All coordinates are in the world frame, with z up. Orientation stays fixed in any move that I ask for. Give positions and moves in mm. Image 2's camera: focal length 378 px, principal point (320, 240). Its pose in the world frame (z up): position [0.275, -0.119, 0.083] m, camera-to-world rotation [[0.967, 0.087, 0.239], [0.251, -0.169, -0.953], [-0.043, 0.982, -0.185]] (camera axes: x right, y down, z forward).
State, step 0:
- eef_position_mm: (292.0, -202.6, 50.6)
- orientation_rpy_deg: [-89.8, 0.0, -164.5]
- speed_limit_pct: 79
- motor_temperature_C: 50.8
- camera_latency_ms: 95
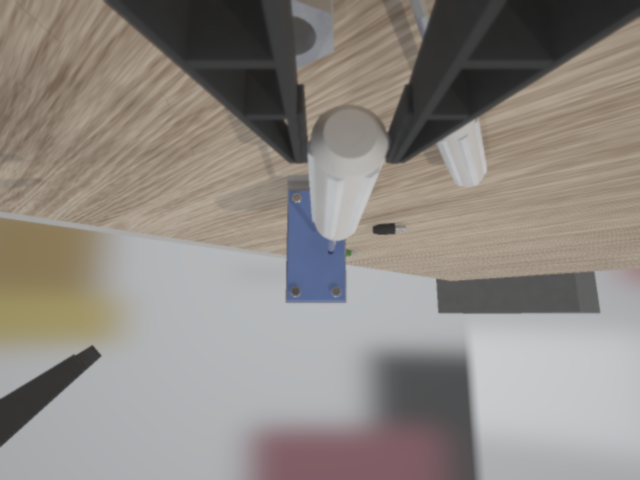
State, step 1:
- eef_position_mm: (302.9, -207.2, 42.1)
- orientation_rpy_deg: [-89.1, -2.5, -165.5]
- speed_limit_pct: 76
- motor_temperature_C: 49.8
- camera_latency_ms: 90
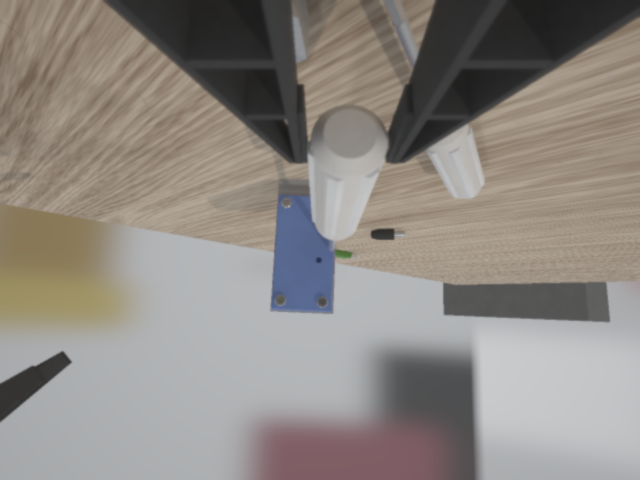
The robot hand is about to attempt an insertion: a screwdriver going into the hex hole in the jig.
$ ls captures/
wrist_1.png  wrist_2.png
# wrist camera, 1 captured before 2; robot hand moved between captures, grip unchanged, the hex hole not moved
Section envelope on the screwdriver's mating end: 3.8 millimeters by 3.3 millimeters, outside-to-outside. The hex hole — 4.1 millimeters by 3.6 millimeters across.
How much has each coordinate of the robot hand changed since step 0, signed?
(10.9, -4.6, -8.5)
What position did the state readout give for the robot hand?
(302.9, -207.2, 42.1)
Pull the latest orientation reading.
[-89.1, -2.5, -165.5]
